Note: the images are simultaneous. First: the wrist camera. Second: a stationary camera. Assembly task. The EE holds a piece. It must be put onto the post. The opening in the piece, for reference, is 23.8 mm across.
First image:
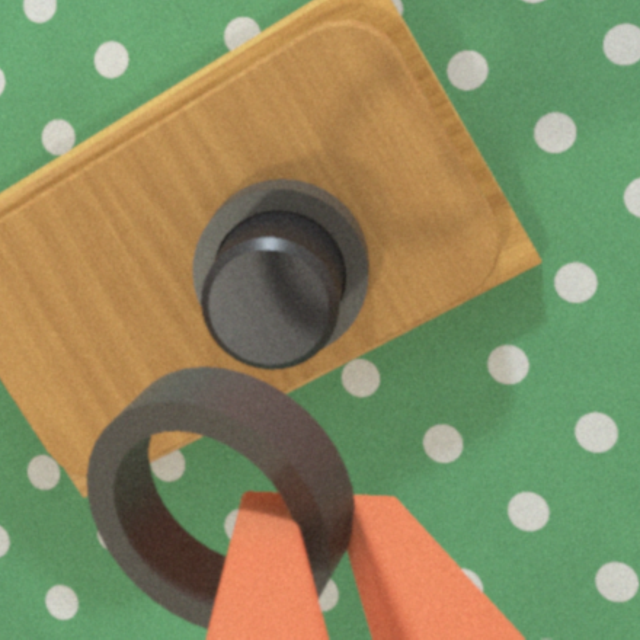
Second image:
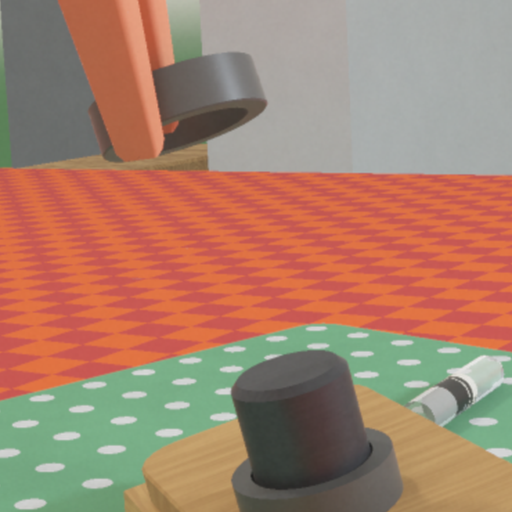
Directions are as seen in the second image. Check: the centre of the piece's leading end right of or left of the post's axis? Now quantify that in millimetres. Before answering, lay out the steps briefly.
Leading end at (185, 132), post at (286, 369)
Gap along the axis ≈ 47.9 mm
Pushed straight on, it lands at (252, 377)
Its miss has a component of 34.9 px left
Scale that way ≈ 5.36 px/mm
Offset = 34.9 / 5.36 = 6.5 mm
Final answer: 6.5 mm left
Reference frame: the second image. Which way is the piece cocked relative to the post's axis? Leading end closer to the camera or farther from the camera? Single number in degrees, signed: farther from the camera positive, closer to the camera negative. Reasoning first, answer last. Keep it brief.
If it were straight, the piece would be seen about 82° from end-on
It's seen about 101° from end-on
Its tail end leans 101 - 82 = 19° farther from the camera, so its leading end points closer to the camera
Final answer: -19
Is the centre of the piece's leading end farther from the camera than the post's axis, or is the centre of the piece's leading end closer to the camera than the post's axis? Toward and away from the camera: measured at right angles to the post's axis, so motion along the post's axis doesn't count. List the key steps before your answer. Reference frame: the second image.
The second image: leading end at (185, 132), post at (286, 369)
The first image: leading end at (234, 480), post at (268, 307)
Let g be the gap along the axis, d the offset away from the second image's camera, and s the offset to the right in the second image
s ≈ -6.5 mm
In the second image it looks 45.9 mm out along the axis: 0.95 g + 0.31 d = 45.9
In the first image it looks 2.7 mm across the axis (right is positive): -0.85 d - 0.53 s = 2.7
Solving: g = 48.0 mm, d = 0.9 mm
Final answer: Farther
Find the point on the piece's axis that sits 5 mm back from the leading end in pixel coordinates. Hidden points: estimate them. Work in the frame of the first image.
(216, 503)
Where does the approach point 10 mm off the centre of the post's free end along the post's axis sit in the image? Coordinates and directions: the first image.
(261, 328)
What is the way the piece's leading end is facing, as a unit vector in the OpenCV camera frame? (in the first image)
[0.45, -0.35, 0.82]
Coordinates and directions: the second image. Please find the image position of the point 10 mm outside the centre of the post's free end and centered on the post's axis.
(273, 319)
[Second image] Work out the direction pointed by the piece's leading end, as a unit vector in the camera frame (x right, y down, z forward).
[0.31, 0.94, -0.13]
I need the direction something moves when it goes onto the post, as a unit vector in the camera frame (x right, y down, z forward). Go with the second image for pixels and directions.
[0.26, 0.94, 0.20]
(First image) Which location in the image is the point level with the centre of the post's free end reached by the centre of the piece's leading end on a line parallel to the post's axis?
(273, 346)
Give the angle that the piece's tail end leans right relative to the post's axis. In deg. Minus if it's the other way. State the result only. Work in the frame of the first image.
-14
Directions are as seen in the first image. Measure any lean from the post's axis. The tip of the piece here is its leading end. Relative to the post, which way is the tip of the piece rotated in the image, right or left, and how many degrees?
Right, 14 degrees
